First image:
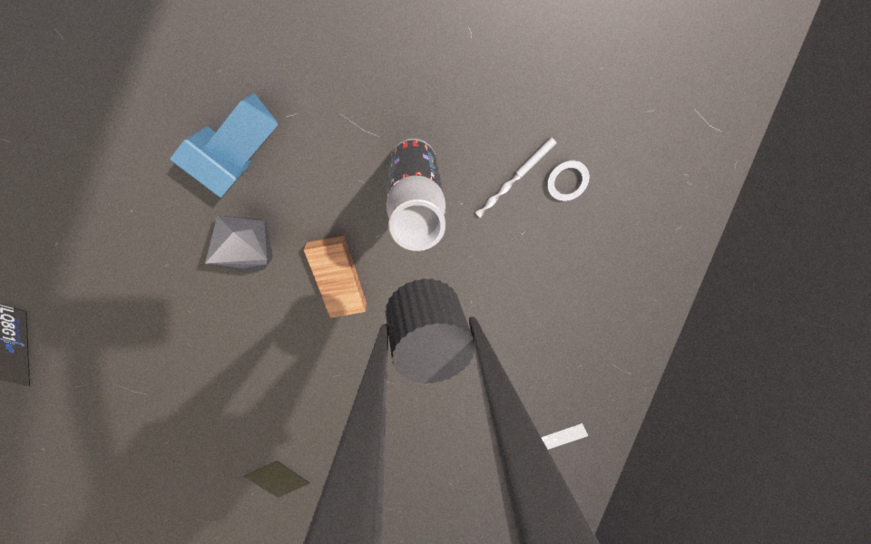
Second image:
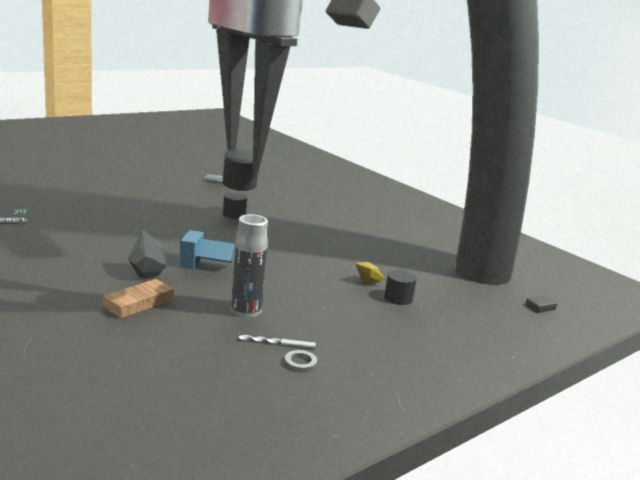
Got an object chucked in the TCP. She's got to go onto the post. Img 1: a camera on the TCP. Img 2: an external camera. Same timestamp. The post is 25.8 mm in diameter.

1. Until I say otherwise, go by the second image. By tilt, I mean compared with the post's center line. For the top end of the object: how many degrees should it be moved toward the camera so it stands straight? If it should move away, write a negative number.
-7°
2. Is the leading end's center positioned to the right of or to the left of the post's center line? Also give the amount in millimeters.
15 mm left
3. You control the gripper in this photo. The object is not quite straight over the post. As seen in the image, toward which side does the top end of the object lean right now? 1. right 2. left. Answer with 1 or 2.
1
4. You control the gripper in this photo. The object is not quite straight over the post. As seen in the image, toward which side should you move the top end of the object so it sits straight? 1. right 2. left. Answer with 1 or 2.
2
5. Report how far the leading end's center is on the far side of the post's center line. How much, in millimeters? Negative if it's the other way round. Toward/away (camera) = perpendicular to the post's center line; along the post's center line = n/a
-12
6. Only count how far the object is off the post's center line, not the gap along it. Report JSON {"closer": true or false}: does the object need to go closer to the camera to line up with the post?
{"closer": false}
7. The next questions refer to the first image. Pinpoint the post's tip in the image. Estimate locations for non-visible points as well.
x=417, y=226
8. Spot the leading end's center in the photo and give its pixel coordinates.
x=422, y=308
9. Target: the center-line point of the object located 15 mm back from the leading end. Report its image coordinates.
x=428, y=334
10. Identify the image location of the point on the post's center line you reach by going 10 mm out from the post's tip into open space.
x=417, y=237
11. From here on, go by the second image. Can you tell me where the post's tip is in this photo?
x=253, y=219
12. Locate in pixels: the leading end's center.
x=239, y=183
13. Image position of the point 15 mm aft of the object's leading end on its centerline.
x=241, y=167
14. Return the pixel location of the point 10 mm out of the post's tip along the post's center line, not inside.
x=254, y=209
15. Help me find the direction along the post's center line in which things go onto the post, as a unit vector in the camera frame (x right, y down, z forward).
[-0.11, 0.92, 0.37]
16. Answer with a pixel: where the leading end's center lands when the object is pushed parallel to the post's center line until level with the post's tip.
x=236, y=222
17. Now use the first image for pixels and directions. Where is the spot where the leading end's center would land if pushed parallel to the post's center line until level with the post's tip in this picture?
x=419, y=262
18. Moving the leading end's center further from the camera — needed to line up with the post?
No
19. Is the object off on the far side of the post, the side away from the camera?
Yes
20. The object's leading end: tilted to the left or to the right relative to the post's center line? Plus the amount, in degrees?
7° left
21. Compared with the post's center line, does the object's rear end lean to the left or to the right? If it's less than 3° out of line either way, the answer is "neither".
Right
